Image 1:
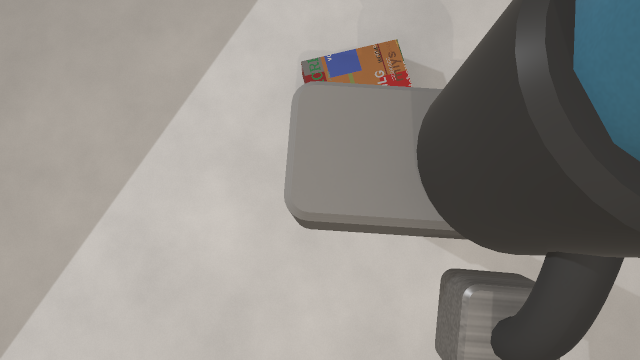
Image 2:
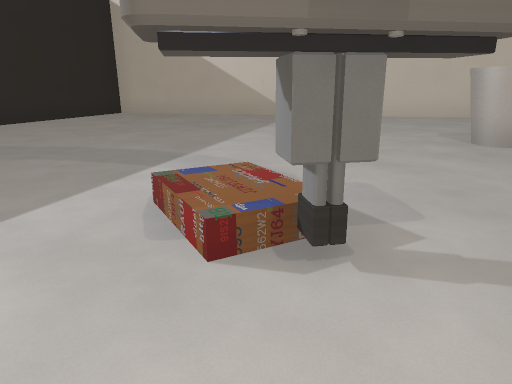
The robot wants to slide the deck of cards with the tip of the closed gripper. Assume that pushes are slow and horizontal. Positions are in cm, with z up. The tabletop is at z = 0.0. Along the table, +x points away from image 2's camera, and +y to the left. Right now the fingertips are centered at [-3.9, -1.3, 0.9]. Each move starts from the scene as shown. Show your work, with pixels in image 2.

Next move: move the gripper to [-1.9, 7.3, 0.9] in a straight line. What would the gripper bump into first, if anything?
Path of the gripper's tip: [320, 235] to [139, 220]
Height above the table: 0.9 cm to 0.9 cm
After 0.7 cm, a finger hits the deck of cards at [282, 204].
Answer: The deck of cards

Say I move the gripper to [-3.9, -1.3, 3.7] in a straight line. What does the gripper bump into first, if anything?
Path of the gripper's tip: [320, 235] to [322, 172]
Height above the table: 0.9 cm to 3.7 cm
Nothing is in the way.
Answer: Nothing

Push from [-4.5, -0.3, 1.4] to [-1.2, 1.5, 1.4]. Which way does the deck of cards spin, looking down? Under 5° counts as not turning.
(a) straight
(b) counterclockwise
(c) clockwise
Center of mass: [232, 198]
Path: [298, 229] to [256, 205]
The line of the push goes through the center of mass.
That leaves almost no lever to turn it.
Answer: a
